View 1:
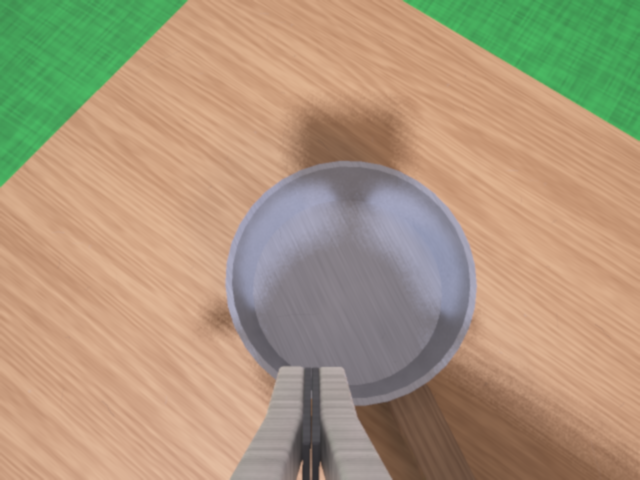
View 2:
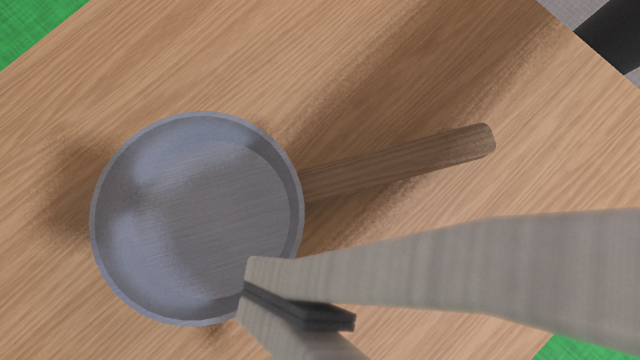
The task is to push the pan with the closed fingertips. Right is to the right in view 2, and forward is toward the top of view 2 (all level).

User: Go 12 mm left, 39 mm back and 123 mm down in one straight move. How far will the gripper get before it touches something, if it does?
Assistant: All the way
